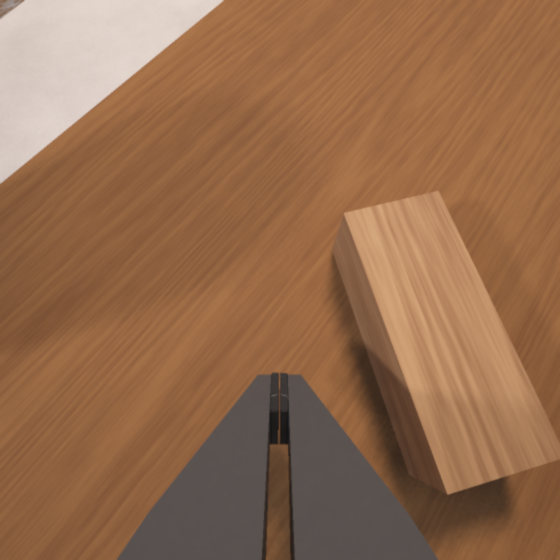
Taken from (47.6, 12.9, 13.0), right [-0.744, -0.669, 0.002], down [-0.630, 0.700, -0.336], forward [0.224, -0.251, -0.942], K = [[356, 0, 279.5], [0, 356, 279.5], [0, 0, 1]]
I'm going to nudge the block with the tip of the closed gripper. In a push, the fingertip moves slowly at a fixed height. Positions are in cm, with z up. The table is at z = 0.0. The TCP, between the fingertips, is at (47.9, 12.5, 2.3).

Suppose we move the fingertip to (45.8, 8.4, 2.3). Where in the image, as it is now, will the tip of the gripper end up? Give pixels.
(420, 330)

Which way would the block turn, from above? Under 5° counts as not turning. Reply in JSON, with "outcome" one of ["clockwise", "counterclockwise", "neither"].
{"outcome": "neither"}
